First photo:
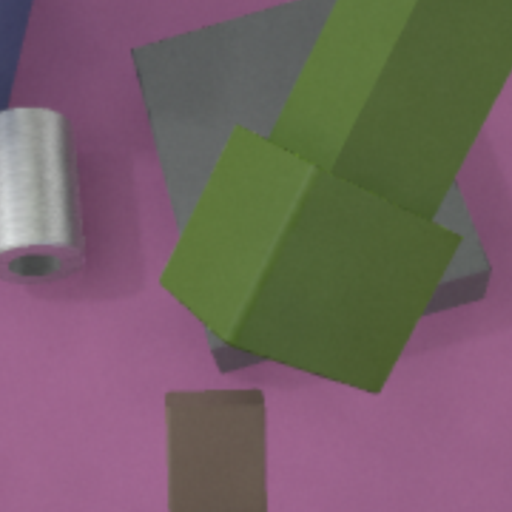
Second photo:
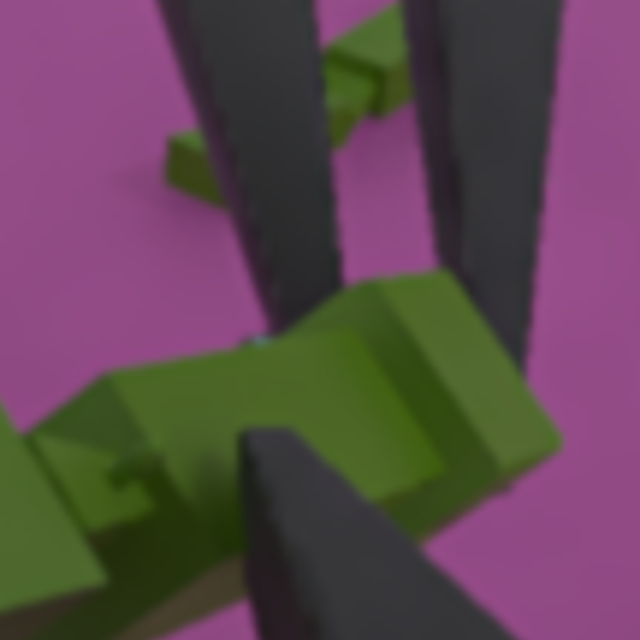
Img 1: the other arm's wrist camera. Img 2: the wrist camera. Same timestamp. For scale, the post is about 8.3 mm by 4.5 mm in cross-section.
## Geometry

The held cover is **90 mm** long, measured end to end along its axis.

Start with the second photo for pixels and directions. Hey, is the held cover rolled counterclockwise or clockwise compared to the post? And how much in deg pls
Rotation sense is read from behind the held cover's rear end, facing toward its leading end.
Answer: 28 deg counterclockwise

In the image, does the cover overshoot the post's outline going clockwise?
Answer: No.

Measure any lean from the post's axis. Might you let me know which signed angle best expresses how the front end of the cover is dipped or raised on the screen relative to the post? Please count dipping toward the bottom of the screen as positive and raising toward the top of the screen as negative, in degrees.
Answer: -3°

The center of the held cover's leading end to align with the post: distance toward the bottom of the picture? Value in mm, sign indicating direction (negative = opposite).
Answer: -0.6

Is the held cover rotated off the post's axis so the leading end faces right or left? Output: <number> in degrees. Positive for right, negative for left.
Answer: 28

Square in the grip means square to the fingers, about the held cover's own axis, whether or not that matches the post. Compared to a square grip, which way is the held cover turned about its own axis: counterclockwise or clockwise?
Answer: Counterclockwise
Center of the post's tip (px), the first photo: (214, 397)
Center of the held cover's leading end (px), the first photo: (267, 338)
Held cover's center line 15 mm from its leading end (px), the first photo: (350, 178)
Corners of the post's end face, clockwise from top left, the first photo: (165, 391), (261, 388), (265, 404), (164, 407)
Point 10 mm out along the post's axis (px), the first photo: (211, 281)
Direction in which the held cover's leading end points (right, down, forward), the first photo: [-0.44, 0.89, 0.15]
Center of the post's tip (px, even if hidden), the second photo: (454, 414)
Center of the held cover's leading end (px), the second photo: (399, 428)
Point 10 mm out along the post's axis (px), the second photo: (488, 422)
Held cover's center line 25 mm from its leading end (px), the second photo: (254, 475)
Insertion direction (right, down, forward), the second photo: [-0.01, 0.18, 0.98]
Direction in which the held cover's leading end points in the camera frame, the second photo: [0.45, 0.11, 0.89]
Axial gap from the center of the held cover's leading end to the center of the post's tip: 5.0 mm
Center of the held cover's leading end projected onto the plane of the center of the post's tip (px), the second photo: (385, 424)
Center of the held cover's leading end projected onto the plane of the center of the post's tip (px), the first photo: (268, 395)
